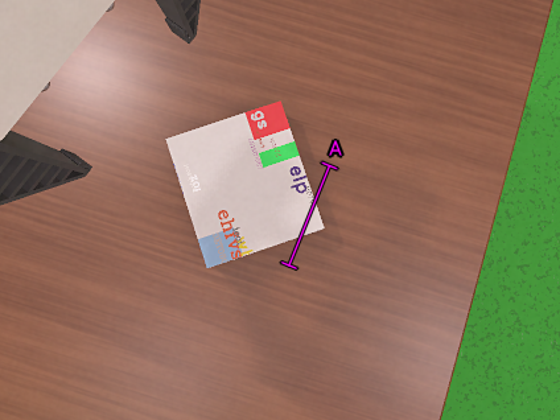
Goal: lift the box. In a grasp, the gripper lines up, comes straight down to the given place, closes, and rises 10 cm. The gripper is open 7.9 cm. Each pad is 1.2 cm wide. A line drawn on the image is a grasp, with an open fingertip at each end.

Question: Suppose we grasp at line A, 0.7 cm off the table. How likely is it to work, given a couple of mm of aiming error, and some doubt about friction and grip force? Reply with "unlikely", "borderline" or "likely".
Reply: unlikely
